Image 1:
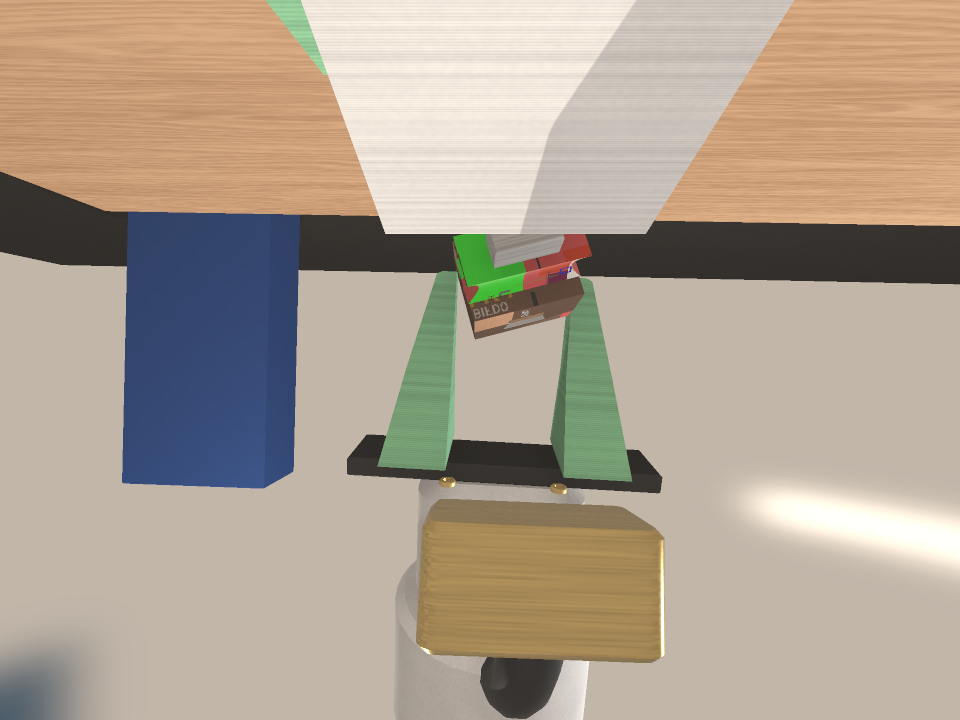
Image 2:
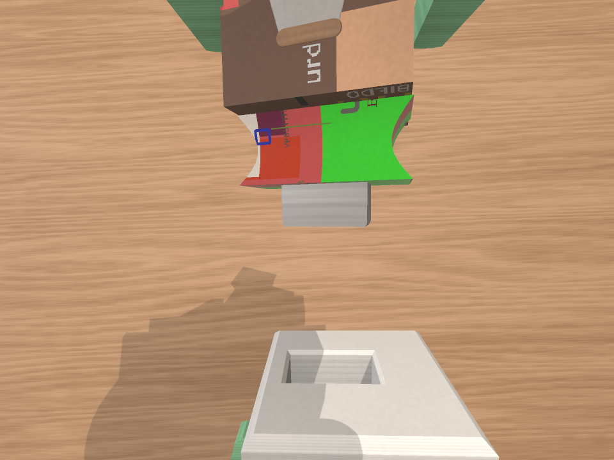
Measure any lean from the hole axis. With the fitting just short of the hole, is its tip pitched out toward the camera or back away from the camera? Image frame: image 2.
Out toward the camera

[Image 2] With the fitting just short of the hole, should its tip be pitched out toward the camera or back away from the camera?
Back away from the camera

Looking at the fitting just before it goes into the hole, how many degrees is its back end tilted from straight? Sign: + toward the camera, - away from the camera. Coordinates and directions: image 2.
-5°

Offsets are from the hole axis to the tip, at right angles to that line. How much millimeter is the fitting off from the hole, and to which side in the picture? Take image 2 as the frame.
1 mm to the left

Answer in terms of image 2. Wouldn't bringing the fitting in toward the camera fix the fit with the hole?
Yes

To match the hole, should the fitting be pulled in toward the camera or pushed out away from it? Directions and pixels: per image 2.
Pulled in

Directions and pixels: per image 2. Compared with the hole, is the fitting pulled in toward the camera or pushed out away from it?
Pushed out
